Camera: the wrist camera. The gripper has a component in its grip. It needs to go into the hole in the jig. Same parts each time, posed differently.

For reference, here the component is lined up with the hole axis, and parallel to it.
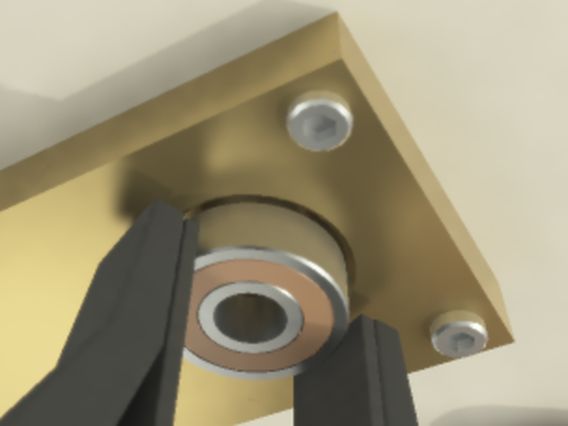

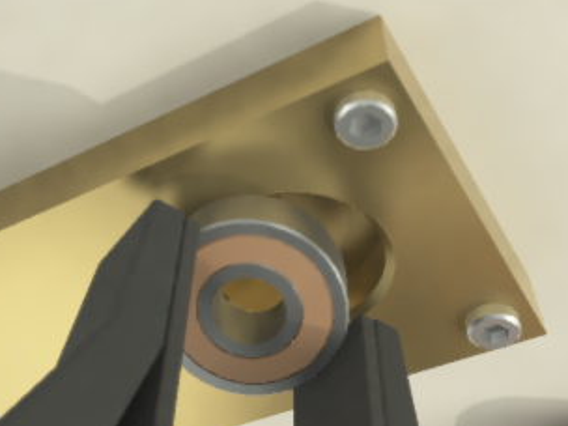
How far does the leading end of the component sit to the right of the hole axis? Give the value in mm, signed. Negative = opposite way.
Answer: -5.2
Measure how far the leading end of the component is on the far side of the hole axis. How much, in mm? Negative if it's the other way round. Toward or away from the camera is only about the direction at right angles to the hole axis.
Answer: -1.0
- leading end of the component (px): (253, 280)
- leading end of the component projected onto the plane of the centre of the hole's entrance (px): (254, 258)

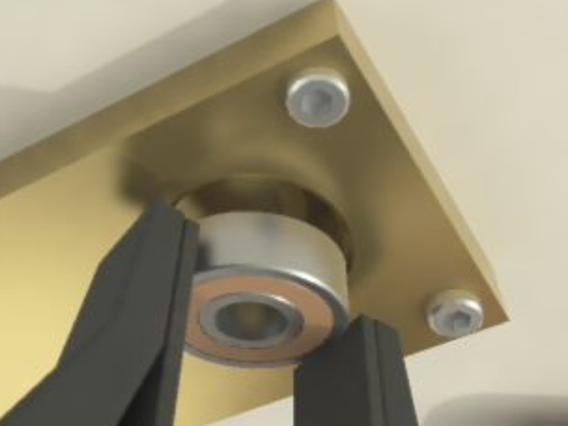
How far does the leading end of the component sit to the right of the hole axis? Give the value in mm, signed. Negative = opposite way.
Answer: 0.0
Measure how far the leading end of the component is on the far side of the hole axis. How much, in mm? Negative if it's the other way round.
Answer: 0.0
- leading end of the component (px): (251, 269)
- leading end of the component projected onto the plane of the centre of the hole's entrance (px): (252, 254)

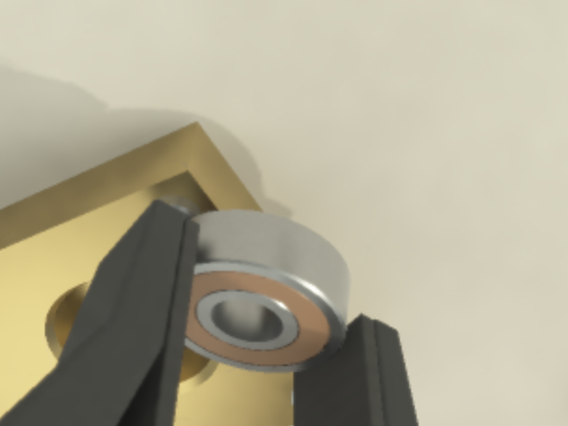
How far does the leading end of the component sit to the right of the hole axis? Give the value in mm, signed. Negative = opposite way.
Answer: +14.9
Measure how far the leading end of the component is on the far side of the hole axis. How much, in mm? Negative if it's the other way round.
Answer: -21.5
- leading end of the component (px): (257, 270)
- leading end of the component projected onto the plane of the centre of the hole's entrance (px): (258, 248)

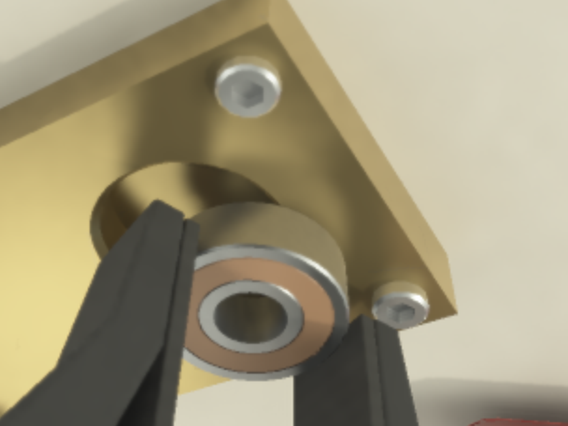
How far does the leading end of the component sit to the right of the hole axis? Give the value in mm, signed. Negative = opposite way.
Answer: +8.0
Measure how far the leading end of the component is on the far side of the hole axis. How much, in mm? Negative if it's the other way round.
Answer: +3.4
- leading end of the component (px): (252, 273)
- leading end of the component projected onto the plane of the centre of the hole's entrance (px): (252, 266)

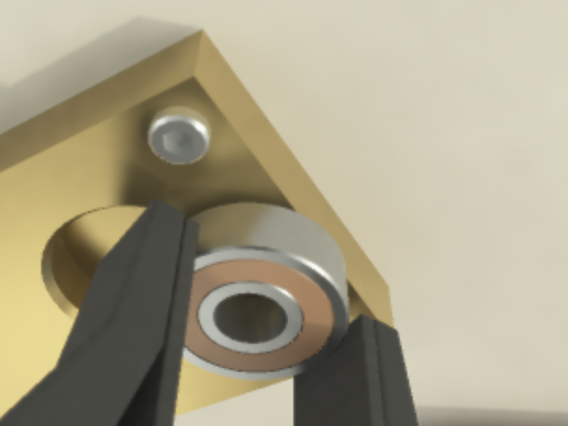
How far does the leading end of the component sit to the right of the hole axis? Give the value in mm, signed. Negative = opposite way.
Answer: +14.3
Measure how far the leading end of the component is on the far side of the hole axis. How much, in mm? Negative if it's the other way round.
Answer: -5.4
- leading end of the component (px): (252, 272)
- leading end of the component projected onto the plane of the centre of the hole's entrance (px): (252, 265)

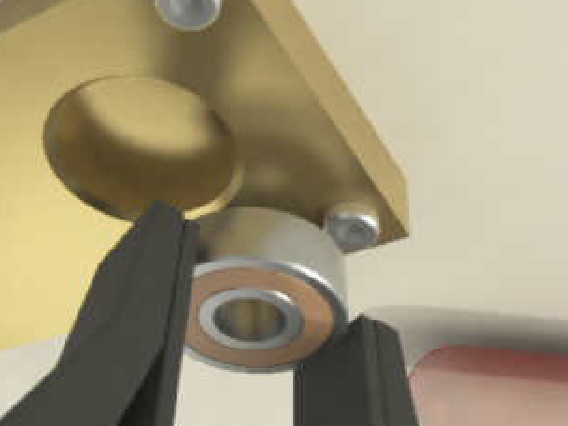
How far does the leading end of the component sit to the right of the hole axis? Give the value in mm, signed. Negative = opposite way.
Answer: +16.2
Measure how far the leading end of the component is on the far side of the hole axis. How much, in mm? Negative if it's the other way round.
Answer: +9.0
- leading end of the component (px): (252, 270)
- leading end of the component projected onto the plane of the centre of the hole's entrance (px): (257, 230)
